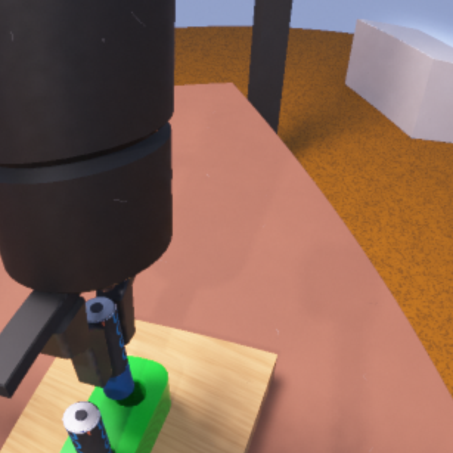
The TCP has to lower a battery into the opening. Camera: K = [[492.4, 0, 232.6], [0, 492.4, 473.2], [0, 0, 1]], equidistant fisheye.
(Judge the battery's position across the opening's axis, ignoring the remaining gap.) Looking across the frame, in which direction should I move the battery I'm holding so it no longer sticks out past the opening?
To the right.
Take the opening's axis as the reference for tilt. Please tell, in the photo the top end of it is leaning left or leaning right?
left
